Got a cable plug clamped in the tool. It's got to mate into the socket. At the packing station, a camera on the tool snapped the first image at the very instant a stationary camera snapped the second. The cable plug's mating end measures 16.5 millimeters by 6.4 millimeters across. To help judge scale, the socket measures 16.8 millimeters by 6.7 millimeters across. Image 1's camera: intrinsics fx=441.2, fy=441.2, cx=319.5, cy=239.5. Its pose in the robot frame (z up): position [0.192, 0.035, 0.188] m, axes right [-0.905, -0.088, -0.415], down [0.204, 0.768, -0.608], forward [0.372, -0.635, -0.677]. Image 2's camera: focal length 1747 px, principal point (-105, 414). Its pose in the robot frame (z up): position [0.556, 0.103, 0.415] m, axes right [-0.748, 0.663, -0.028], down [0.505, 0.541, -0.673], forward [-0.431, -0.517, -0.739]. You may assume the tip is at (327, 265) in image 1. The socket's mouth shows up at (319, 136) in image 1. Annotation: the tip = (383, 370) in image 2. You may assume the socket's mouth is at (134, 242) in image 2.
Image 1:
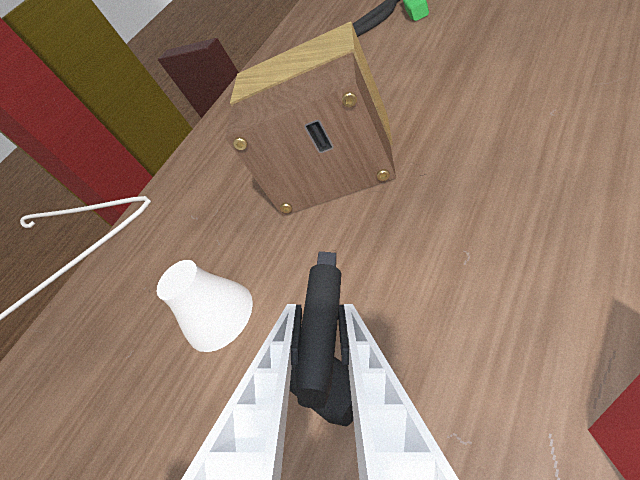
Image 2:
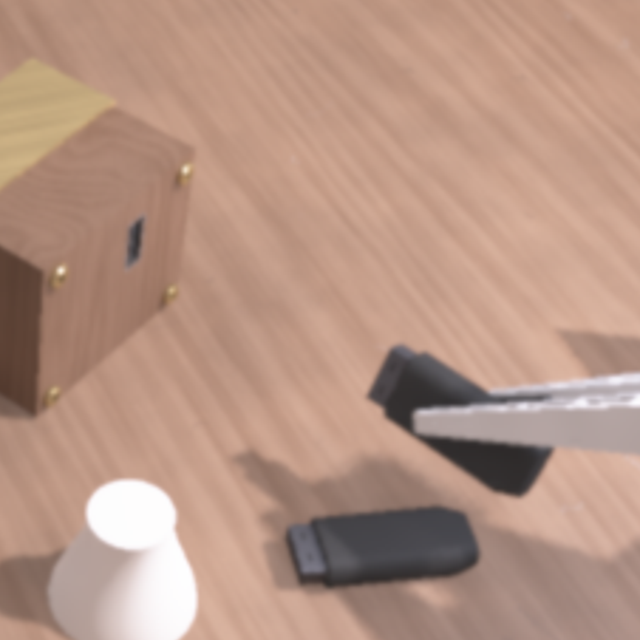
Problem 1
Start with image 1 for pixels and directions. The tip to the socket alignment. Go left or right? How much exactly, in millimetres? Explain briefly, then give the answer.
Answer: Tip at (327, 265), socket at (319, 136)
Gap along the axis ≈ 81.0 mm
Pushed straight in, it lands at (325, 134)
Its miss has a component of 6.2 px right
Scale that way ≈ 2.06 px/mm
Offset = 6.2 / 2.06 = 3.0 mm
=> 3.0 mm left

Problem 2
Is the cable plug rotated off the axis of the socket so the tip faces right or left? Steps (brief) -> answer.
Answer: Tip at (327, 265)
30 mm back along its center line: (318, 341)
If it were straight, that would be at (328, 340)
The difference has a component of 10.2 px left
At about 3.16 px/mm, that's 10.2 / 3.16 = 3.2 mm
Its tail end leans asin(3.2 / 30) = 6° that way, so its tip points right
=> right

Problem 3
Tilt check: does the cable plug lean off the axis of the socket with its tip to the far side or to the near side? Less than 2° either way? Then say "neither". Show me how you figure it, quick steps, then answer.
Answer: If it were straight, the cable plug would be seen about 51° from end-on
It's seen about 54° from end-on
Its tail end leans 54 - 51 = 3° to the far side, so its tip points to the near side
=> near side

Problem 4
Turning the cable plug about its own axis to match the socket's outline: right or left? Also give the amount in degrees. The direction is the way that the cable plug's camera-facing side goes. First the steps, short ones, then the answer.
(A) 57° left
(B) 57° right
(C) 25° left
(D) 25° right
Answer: Across its tip, its midline runs from (318, 264) to (336, 266)
Matched to the socket, that would run from (319, 267) to (335, 264)
So it's rolled about 25° right
=> C
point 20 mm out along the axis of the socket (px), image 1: (319, 162)
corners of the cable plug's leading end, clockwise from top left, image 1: (318, 250), (336, 252), (335, 279), (318, 277)
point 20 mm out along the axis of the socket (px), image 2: (191, 274)
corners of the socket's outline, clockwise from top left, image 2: (129, 226), (144, 215), (139, 258), (125, 270)
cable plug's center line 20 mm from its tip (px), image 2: (444, 411)
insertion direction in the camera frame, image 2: [-0.73, -0.49, 0.47]
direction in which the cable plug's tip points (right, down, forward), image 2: [-0.65, -0.55, 0.53]
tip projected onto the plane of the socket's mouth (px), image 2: (141, 236)

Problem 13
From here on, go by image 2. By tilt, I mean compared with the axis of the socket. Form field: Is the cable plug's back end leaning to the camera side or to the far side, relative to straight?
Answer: The back end leans 5° to the camera side.

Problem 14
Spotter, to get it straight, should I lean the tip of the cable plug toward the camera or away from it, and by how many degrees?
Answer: Toward the camera, 5°
